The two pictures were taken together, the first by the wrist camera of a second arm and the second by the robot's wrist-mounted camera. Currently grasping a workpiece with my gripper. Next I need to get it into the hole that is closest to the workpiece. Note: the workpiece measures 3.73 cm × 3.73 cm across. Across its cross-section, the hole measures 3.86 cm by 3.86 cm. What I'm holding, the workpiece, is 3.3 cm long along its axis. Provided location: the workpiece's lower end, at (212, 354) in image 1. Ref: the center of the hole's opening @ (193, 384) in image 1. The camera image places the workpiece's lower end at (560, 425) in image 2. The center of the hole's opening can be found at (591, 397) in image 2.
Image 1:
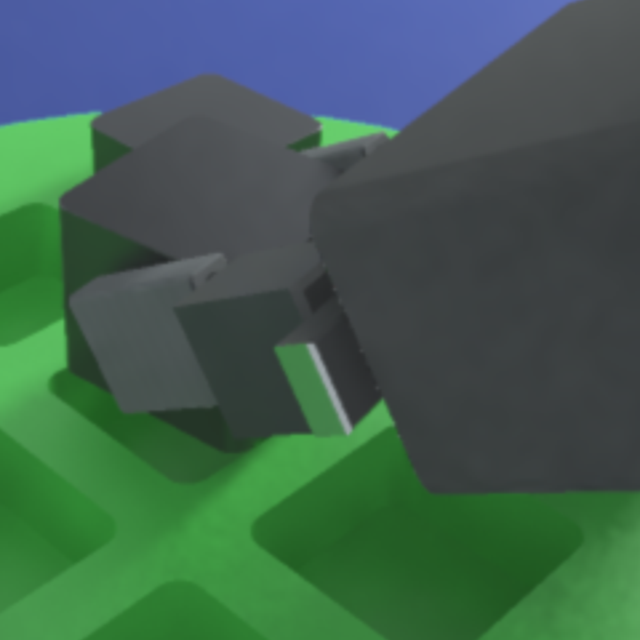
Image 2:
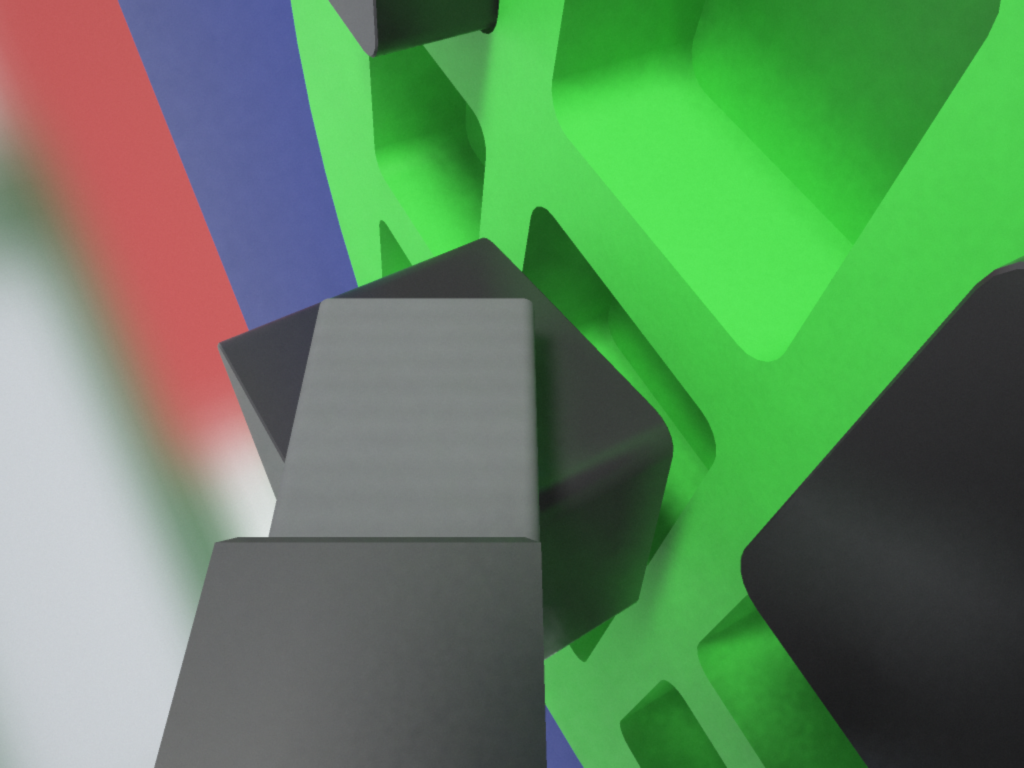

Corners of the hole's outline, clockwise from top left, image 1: (36, 382), (199, 295), (349, 385), (186, 492)
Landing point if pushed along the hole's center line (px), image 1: (212, 385)
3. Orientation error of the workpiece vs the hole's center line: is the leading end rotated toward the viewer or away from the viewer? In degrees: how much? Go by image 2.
Away, 1.0°
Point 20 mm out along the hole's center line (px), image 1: (191, 289)
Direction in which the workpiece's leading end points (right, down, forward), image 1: [-0.05, 0.81, 0.58]
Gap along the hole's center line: 7 mm
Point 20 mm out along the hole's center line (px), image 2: (454, 458)
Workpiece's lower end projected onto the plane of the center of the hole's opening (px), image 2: (605, 404)
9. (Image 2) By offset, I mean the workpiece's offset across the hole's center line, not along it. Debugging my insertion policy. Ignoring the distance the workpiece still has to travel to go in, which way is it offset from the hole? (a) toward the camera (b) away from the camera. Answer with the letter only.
a
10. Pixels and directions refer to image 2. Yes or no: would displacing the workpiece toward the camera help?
No
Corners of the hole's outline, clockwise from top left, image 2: (534, 191), (726, 443), (641, 575), (506, 368)
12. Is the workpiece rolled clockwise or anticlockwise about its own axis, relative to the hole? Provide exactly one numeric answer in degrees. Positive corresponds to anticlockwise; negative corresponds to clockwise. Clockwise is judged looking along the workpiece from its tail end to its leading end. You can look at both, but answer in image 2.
10.1
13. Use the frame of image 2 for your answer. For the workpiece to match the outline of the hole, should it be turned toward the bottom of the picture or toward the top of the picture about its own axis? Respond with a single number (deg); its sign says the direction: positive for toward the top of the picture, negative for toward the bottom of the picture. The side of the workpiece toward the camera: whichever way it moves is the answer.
-10.1
